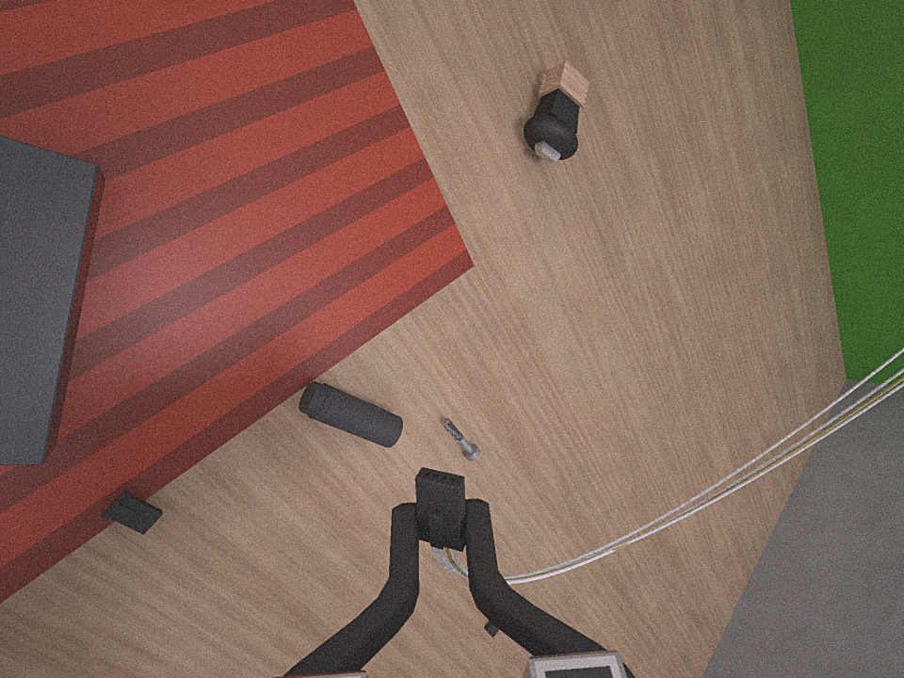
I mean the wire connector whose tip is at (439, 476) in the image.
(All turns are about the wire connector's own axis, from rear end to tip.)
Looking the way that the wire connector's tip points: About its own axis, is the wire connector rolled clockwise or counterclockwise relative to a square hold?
counterclockwise
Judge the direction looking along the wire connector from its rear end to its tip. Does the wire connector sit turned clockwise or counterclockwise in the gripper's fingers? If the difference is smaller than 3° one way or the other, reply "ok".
counterclockwise
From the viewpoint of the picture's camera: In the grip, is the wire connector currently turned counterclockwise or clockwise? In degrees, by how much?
23° clockwise
